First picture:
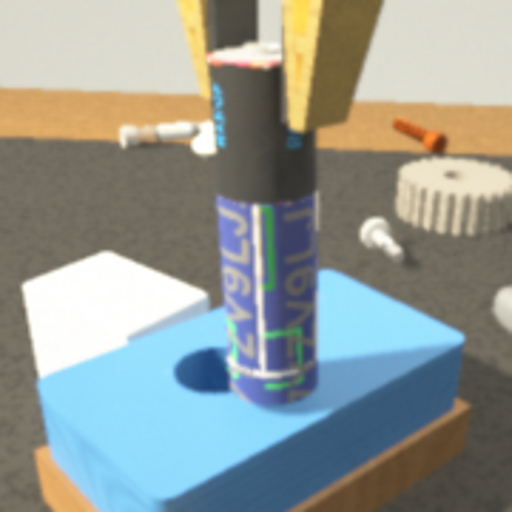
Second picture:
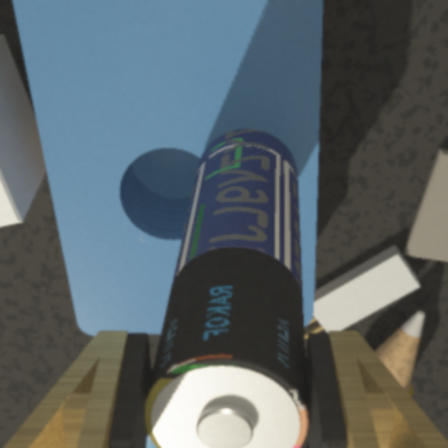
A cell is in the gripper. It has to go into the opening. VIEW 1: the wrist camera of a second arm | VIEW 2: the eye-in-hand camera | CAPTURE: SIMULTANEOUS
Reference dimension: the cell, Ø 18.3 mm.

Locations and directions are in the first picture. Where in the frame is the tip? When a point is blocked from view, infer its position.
[274, 382]

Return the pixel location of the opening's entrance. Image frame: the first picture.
[217, 369]

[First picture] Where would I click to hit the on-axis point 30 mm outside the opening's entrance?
[211, 242]

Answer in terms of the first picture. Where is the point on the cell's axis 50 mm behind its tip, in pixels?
[265, 142]

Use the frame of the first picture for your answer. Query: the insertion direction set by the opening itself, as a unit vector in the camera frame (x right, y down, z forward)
[-0.03, 0.87, 0.48]

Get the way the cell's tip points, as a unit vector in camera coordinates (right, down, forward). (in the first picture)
[0.01, 0.90, 0.44]

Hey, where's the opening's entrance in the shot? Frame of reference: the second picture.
[170, 195]

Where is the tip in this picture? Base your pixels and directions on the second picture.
[247, 176]

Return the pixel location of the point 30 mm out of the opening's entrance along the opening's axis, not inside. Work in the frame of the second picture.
[158, 281]

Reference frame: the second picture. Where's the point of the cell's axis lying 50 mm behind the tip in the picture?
[232, 343]

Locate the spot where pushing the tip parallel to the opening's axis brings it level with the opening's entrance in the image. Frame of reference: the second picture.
[247, 171]

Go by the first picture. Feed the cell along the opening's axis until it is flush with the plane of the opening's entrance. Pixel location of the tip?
[274, 391]

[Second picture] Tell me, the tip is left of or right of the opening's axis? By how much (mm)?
Right, 14.0 mm

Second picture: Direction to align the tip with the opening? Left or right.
Left

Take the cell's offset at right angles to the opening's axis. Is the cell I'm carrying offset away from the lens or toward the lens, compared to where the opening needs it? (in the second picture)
It's offset toward the lens.

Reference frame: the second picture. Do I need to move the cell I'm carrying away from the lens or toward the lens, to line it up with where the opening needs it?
I need to move it away from the lens.

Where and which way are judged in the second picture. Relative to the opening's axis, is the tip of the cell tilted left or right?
Right

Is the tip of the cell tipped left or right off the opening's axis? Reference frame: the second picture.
Right
